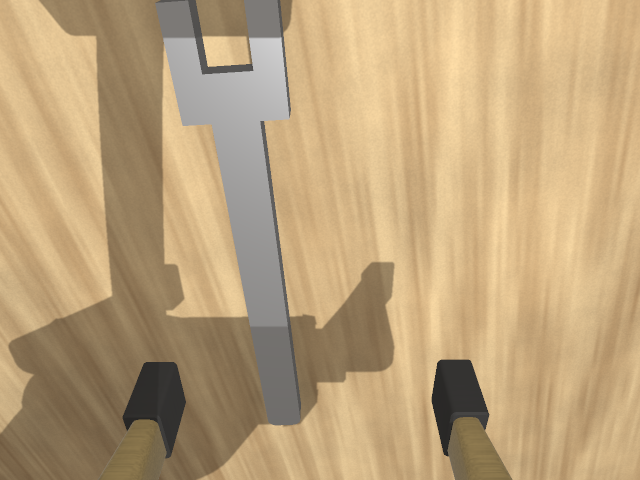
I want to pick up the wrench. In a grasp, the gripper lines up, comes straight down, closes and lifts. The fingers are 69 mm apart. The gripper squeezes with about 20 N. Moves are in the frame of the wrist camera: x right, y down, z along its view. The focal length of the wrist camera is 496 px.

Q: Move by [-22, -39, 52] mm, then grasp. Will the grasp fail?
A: No.

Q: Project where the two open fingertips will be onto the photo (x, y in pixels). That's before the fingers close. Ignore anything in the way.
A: [162, 240] and [343, 238]
